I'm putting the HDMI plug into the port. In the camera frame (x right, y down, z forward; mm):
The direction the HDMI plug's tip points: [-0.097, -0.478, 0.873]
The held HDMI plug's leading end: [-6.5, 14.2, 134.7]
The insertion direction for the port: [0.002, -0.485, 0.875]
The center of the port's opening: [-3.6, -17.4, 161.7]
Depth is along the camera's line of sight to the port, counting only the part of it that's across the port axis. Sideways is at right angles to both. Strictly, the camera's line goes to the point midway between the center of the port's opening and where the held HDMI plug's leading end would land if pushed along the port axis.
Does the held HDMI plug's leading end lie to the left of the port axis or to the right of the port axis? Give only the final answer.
left

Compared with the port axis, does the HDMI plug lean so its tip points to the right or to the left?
left

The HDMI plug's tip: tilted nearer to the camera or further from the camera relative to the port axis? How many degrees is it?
further, 1°

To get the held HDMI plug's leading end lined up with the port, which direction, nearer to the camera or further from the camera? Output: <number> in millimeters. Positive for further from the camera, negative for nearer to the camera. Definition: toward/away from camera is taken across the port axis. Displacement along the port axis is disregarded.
-14.7
